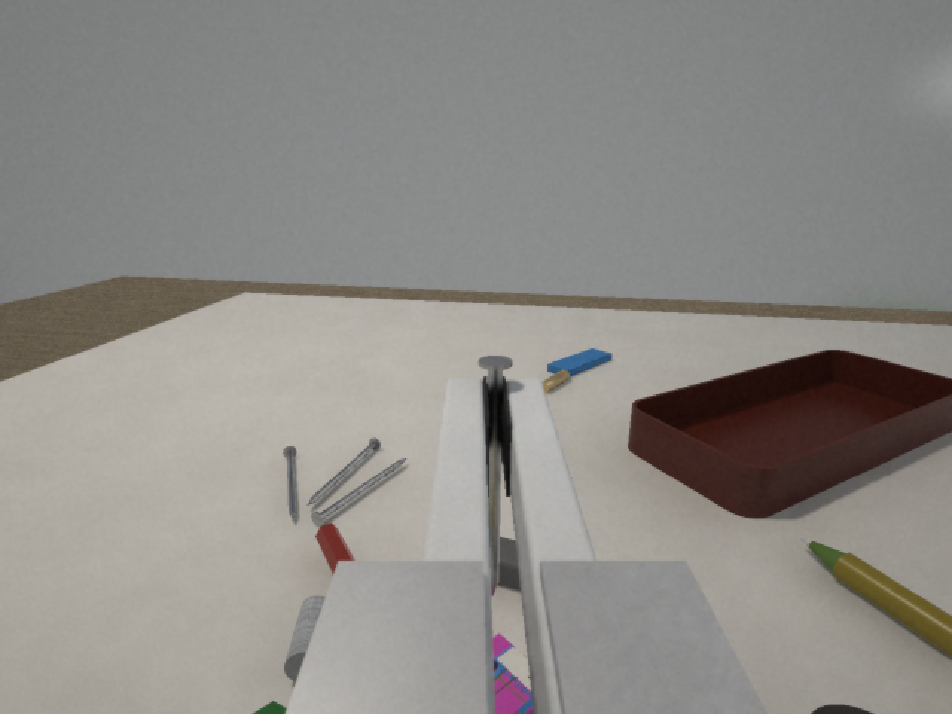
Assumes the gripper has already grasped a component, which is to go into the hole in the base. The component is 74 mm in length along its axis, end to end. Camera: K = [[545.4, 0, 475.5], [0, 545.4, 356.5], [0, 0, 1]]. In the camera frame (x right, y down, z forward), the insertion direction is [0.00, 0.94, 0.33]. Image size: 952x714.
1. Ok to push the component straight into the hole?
Yes. It's lined up and straight, so slide it straight in.
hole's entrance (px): (491, 665)
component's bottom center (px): (492, 596)
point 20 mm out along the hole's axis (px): (491, 615)
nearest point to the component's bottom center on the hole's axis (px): (492, 596)
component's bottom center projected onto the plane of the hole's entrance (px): (491, 665)
